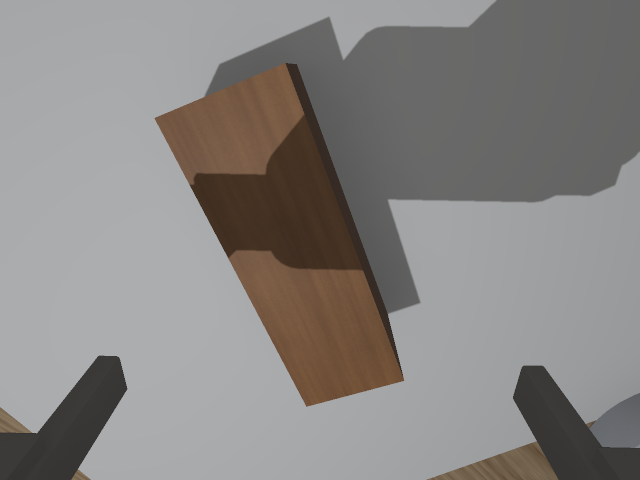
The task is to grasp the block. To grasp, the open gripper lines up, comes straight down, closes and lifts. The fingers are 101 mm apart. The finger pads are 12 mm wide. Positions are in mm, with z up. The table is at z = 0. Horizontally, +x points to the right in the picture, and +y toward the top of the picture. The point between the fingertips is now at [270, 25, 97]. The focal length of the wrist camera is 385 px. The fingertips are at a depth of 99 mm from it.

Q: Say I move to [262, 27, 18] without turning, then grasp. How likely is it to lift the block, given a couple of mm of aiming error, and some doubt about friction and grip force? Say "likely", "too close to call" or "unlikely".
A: likely

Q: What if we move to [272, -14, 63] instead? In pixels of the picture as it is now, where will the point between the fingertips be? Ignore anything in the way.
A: [327, 391]

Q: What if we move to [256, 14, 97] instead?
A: [267, 409]

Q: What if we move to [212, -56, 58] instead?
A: [189, 452]

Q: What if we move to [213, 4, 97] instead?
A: [118, 433]

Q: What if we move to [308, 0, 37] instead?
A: [411, 320]

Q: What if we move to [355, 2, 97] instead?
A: [626, 445]

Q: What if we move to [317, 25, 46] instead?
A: [447, 279]

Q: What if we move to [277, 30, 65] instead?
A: [341, 294]
